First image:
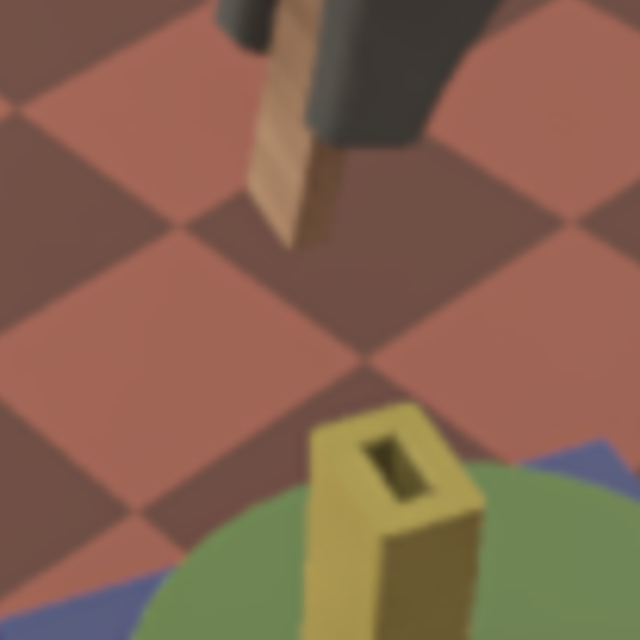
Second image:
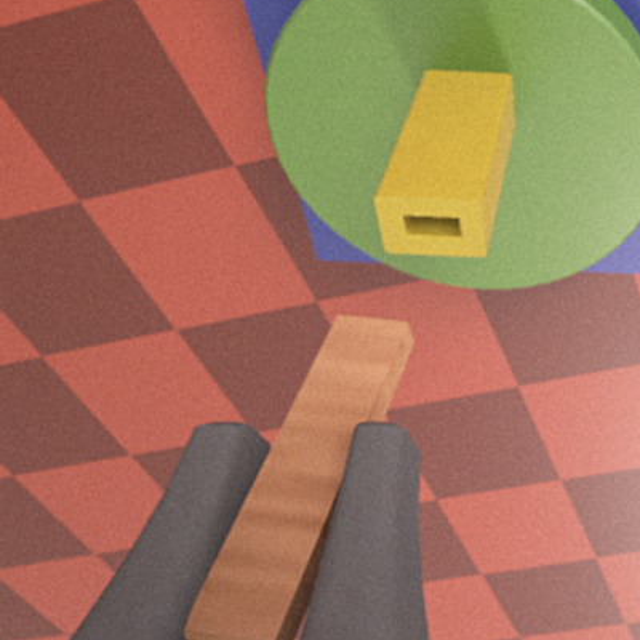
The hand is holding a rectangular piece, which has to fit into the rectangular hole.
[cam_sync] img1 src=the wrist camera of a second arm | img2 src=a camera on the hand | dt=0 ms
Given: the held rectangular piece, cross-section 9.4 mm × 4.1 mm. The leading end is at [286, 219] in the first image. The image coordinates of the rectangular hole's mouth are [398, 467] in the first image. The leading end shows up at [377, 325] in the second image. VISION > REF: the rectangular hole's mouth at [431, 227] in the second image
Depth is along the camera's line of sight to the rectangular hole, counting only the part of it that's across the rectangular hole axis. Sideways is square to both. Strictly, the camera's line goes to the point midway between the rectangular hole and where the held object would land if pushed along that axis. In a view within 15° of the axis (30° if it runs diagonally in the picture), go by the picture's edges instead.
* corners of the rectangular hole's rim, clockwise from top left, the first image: [360, 444], [396, 434], [436, 490], [399, 501]
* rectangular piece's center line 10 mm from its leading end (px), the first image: [301, 139]
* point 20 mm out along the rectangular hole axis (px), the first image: [409, 325]
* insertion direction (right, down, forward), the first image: [-0.03, 0.73, 0.68]
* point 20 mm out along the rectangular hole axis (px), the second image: [407, 309]
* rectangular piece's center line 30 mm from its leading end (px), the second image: [281, 540]
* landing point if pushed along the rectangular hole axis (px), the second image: [431, 162]
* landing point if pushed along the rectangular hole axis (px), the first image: [276, 491]

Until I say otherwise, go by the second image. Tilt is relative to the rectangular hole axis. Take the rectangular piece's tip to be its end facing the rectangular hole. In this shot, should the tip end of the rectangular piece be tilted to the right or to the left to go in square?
It should be tilted to the left.

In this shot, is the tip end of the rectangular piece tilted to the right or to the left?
It's tilted to the right.

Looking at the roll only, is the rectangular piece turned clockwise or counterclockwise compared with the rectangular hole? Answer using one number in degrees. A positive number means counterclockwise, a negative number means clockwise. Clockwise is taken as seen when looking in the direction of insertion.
2.9

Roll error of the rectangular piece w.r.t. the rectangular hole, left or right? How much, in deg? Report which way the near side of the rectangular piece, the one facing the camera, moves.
left, 2.9°

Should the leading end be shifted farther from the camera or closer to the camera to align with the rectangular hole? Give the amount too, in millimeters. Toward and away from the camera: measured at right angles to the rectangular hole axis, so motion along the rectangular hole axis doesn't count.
farther, 13.5 mm

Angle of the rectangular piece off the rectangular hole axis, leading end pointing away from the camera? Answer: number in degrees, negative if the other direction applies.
-6.3

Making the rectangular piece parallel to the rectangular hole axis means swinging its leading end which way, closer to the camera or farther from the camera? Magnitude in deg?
farther, 6.3°

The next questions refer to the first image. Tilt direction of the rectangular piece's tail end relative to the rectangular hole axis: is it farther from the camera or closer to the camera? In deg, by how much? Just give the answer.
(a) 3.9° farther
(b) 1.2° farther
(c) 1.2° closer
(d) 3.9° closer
d

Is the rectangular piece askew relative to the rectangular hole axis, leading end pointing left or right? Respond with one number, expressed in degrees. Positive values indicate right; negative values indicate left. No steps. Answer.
-6.9

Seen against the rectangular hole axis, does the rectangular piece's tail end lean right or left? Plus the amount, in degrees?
right, 6.9°
